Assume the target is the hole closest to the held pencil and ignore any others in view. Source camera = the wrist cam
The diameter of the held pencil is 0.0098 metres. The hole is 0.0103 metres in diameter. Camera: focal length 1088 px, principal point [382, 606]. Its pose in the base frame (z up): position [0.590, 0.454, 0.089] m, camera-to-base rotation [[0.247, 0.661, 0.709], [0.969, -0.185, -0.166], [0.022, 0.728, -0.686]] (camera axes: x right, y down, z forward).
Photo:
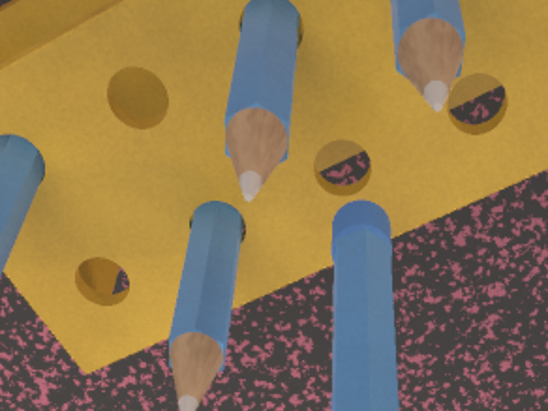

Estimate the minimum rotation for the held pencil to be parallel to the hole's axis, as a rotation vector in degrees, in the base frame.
[0, 0, 0]
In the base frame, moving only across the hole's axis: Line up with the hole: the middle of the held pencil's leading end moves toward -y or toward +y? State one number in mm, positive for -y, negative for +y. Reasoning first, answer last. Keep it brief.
Move to the right ≈ -3.2 mm, along [0.26, 0.96, 0.00]
Move away from the viewer ≈ -1.4 mm, along [0.96, -0.26, 0.00]
y: -3.2 × 0.96 + -1.4 × -0.26 = -2.7 mm
Answer: 2.7
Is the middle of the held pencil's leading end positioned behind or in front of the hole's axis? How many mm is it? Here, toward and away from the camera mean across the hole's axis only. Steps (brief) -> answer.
Leading end at [361, 225], hole at [342, 168]
Gap along the axis ≈ 17.9 mm
Pushed straight in, it lands at [360, 176]
Its miss has a component of 7.5 px away from the viewer
Scale that way ≈ 5.51 px/mm
Offset = 7.5 / 5.51 = 1.4 mm
Answer: 1.4 mm behind
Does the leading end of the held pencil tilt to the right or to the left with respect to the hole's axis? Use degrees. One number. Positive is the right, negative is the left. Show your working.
Leading end at [361, 225]
50 mm back along its center line: [364, 406]
If it were straight, that would be at [364, 405]
The difference has a component of 0.2 px to the right
At about 7.41 px/mm, that's 0.2 / 7.41 = 0.0 mm
Its tail end leans asin(0.0 / 50) = 0° that way
Answer: 0
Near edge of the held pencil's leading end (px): [361, 202]
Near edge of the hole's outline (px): [342, 139]
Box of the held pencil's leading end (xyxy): [338, 202, 384, 246]
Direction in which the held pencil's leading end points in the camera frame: [-0.02, -0.73, 0.68]
